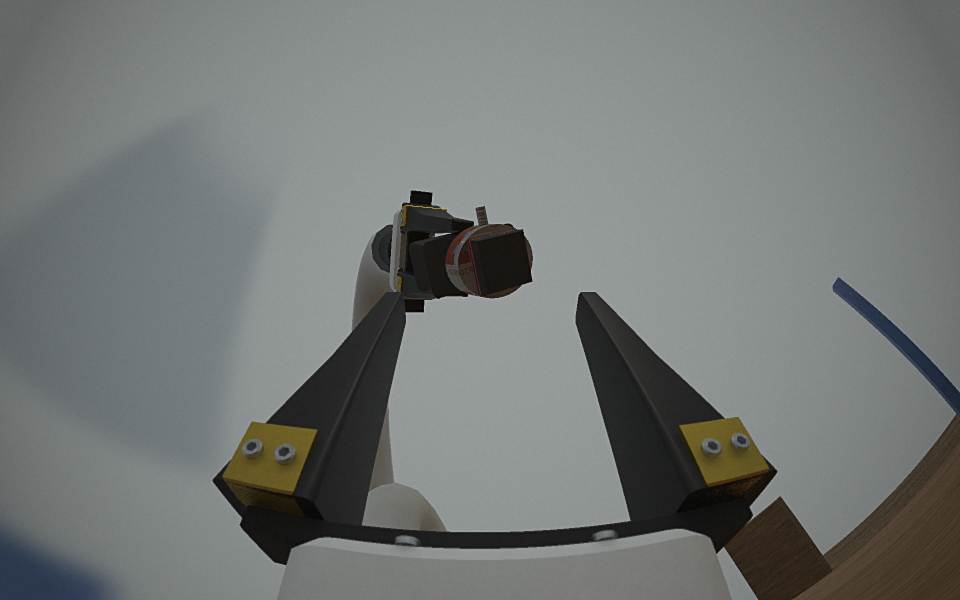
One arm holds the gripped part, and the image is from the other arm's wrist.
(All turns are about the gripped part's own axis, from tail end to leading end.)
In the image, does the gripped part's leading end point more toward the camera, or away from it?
Toward

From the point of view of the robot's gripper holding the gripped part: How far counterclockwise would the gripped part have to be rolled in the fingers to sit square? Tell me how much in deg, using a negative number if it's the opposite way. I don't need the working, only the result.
16.9

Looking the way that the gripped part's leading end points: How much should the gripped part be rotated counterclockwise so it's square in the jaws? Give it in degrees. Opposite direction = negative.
16.9
